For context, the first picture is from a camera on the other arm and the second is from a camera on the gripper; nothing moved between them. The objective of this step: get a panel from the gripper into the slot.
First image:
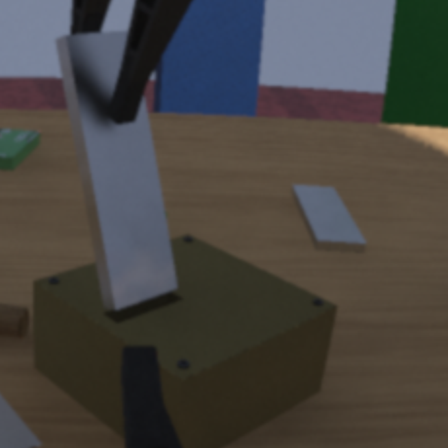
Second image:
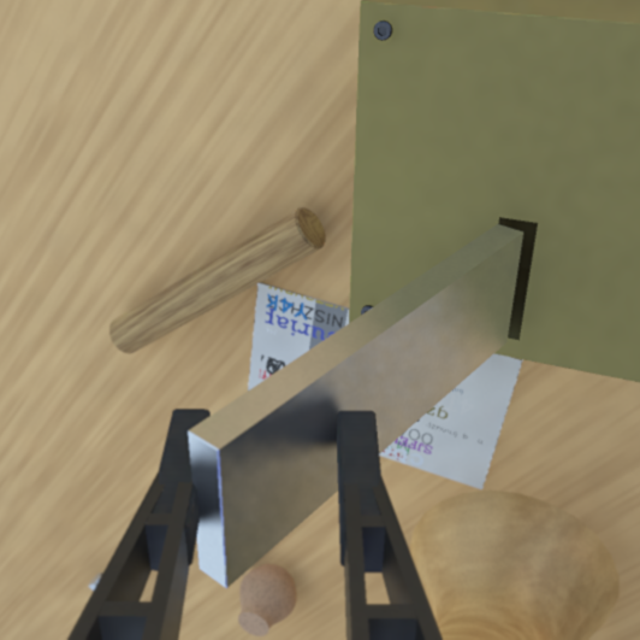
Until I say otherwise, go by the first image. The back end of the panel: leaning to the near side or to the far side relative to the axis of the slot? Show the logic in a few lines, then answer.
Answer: If it were straight, the panel would be seen about 62° from end-on
It's seen about 78° from end-on
Its back end leans 78 - 62 = 16° to the far side, so its tip points to the near side
=> far side

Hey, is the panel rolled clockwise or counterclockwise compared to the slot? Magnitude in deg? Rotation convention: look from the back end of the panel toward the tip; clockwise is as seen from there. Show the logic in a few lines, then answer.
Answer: Across its tip, its midline runs from (110, 310) to (171, 288)
Matched to the slot, that would run from (110, 310) to (171, 288)
So it's rolled about 0°
=> 0°

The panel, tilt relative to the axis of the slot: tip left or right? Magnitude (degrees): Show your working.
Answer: Tip at (141, 298)
50 mm back along its center line: (117, 159)
If it were straight, that would be at (150, 164)
The difference has a component of 34.2 px left
At about 2.95 px/mm, that's 34.2 / 2.95 = 11.6 mm
Its back end leans asin(11.6 / 50) = 13° that way, so its tip points right
=> right, 13°

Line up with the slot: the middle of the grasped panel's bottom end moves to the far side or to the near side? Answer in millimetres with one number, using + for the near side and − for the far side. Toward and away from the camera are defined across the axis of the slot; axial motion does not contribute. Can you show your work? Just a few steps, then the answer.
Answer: The first image: tip at (141, 298), slot at (143, 306)
The second image: tip at (502, 284), slot at (509, 280)
Let g be the gap along the axis, d the offset away from the first image's camera, and s the offset to the right in the first image
s ≈ -0.9 mm
In the first image it looks 2.5 mm out along the axis: 0.88 g + 0.47 d = 2.5
In the second image it looks -1.3 mm across the axis (right is positive): -0.81 d + 0.58 s = -1.3
Solving: g = 2.3 mm, d = 1.0 mm
=> 1.0
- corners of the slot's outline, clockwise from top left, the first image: (101, 313), (168, 290), (184, 298), (117, 323)
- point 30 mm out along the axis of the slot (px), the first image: (149, 228)
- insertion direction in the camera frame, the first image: [-0.02, 0.92, 0.39]
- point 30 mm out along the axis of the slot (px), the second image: (488, 348)
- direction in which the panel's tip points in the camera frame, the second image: [0.64, -0.38, 0.67]
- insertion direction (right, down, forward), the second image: [0.33, -0.47, 0.82]
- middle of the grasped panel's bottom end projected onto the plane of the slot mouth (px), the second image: (504, 280)
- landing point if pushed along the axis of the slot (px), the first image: (141, 304)

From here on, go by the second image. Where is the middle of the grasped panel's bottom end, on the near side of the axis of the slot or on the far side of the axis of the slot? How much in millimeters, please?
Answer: far side, 0.2 mm
